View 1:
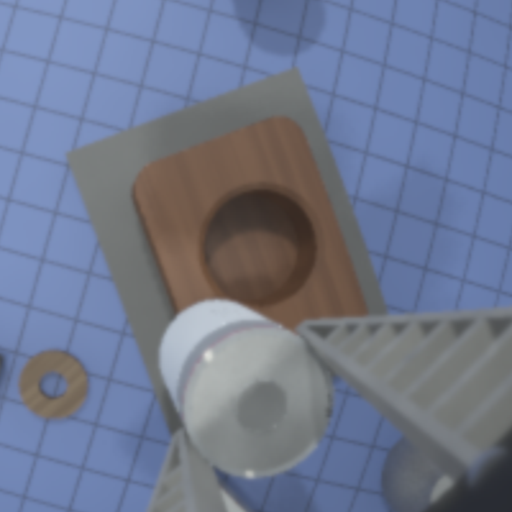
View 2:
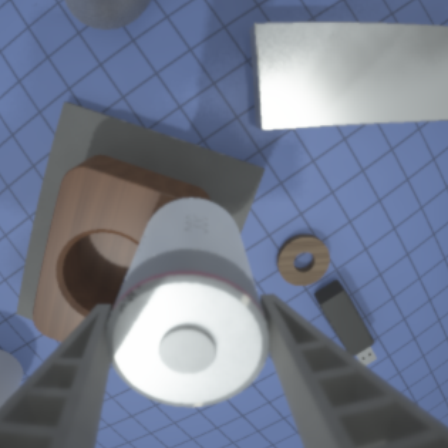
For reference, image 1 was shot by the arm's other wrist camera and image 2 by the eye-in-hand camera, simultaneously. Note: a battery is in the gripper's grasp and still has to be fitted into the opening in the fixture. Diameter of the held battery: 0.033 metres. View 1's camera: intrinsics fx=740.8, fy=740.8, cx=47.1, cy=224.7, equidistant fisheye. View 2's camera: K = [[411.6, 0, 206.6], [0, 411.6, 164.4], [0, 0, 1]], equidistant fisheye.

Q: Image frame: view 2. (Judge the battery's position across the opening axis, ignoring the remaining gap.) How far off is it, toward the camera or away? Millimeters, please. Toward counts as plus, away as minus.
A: +23.6 mm
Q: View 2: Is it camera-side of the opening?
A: Yes.
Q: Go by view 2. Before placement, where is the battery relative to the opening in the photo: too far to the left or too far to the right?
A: It's too far to the right.
